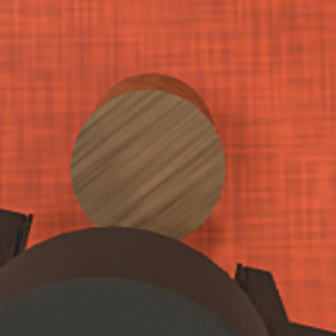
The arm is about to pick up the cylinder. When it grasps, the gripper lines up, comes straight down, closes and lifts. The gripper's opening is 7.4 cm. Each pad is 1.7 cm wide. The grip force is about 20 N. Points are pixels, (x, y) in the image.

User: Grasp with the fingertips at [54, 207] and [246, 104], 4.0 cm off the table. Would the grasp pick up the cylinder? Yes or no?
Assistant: Yes
